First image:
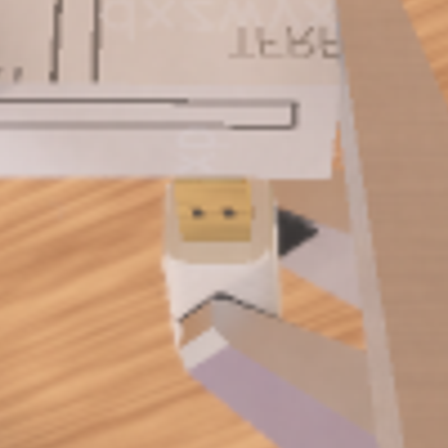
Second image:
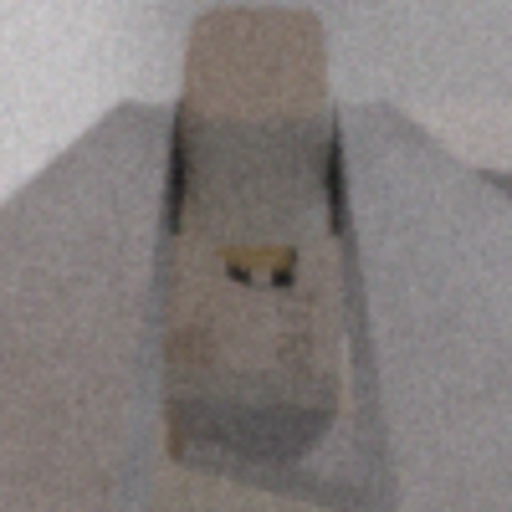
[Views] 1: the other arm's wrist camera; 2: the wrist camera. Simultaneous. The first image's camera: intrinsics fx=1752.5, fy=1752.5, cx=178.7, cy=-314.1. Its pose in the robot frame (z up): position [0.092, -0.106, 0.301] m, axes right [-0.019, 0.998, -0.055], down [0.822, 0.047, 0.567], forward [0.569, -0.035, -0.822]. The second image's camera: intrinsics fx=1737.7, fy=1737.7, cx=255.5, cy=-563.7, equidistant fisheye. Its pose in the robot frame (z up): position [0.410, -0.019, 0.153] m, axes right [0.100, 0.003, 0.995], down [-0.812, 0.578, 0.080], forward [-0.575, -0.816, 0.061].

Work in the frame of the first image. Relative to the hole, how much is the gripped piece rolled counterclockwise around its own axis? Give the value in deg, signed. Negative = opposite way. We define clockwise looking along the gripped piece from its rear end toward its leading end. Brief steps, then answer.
Across its leading end, its midline runs from (175,154) to (246,154)
Matched to the hole, that would run from (175,156) to (246,152)
So it's rolled about 3° counterclockwise
Answer: 3
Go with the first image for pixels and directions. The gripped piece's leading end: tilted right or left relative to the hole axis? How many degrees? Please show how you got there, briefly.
Leading end at (210,154)
20 mm back along its center line: (222,255)
If it were straight, that would be at (206,253)
The difference has a component of 15.8 px right
At about 8.39 px/mm, that's 15.8 / 8.39 = 1.9 mm
Its rear end leans asin(1.9 / 20) = 5° that way, so its leading end points left
Answer: Left, 5°
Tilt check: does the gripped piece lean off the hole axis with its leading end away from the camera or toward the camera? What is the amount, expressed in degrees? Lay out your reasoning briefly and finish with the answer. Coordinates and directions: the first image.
Leading end at (210,154)
20 mm back along its center line: (222,255)
If it were straight, that would be at (206,253)
The difference has a component of 1.8 px toward the camera
At about 7.49 px/mm, that's 1.8 / 7.49 = 0.2 mm
Its rear end leans asin(0.2 / 20) = 1° that way, so its leading end points away from the camera
Answer: Away, 1°
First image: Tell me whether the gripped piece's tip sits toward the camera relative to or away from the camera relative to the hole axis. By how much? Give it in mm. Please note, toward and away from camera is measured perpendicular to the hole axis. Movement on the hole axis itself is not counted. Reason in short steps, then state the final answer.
The first image: leading end at (210,154), hole at (188,106)
The second image: leading end at (253,235), hole at (261,256)
Let g be the gap along the axis, d the offset away from the first image's camera, and s the offset to the right in the first image
s ≈ 2.6 mm
In the first image it looks 5.1 mm out along the axis: 0.59 g - 0.81 d + 0.01 s = 5.1
In the second image it looks -0.9 mm across the axis (right is positive): -1.0 d = -0.9
Solving: g = 9.8 mm, d = 0.9 mm
Answer: Away, 0.9 mm
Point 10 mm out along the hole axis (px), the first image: (187,161)
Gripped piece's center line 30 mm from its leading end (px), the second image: (257,108)
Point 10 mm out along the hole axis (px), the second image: (262,213)
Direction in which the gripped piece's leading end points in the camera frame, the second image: [-0.01, 0.76, 0.65]
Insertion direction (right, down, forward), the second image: [0.00, 0.82, 0.58]
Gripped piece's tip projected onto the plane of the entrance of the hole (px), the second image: (252,276)
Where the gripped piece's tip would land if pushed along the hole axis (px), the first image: (212,101)
